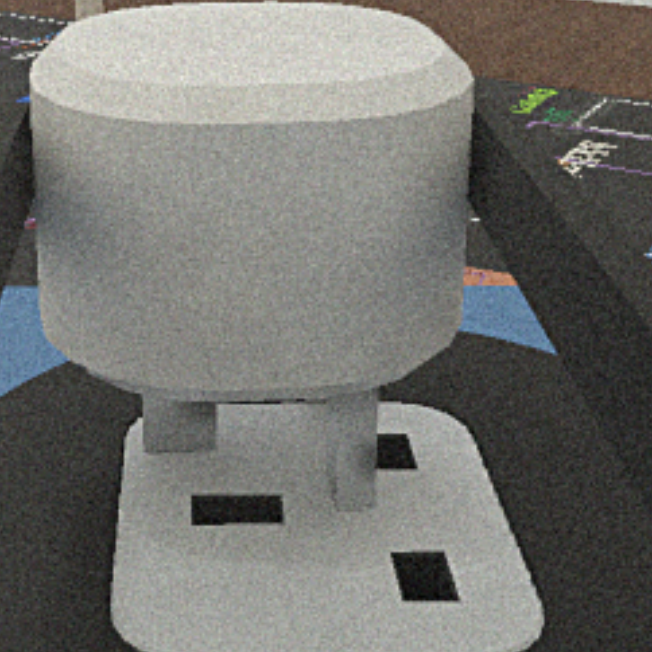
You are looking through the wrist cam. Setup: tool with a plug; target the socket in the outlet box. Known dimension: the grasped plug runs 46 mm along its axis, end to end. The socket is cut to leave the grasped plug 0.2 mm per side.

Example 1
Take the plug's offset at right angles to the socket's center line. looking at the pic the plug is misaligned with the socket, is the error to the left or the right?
to the left
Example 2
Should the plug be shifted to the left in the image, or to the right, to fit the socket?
It should be shifted to the right.
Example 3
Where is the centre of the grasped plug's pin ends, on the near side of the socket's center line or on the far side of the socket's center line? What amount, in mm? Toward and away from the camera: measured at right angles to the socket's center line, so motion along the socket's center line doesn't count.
12.0 mm to the far side
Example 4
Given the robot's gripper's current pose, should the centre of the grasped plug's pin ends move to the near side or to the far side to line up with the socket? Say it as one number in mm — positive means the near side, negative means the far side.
+12.0
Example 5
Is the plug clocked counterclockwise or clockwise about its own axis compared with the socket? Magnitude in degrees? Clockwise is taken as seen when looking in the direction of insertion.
3° counterclockwise
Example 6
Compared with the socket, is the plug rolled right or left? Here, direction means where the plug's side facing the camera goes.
right
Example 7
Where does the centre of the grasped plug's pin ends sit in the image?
(247, 442)
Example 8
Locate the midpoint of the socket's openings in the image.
(311, 509)
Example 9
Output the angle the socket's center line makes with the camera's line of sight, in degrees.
57
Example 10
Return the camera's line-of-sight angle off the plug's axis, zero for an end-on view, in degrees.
59
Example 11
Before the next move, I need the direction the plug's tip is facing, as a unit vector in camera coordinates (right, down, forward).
[0.01, 0.96, 0.26]
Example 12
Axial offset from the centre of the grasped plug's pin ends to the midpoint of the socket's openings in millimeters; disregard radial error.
0.3 mm
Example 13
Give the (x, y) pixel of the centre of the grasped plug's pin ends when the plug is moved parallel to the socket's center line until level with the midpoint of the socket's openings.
(247, 444)
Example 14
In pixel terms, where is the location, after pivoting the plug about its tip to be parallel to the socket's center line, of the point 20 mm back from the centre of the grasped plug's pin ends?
(249, 274)
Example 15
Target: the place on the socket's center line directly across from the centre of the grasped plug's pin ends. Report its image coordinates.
(311, 506)
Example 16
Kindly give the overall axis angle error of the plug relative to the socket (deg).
1
